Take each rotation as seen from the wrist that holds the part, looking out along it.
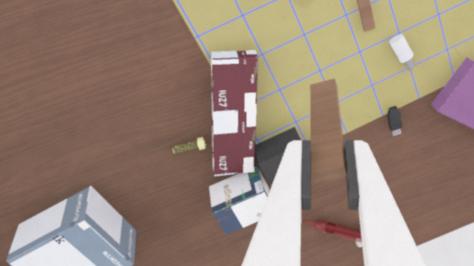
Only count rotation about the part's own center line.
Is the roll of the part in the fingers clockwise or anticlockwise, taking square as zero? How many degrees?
Anticlockwise, 16 degrees
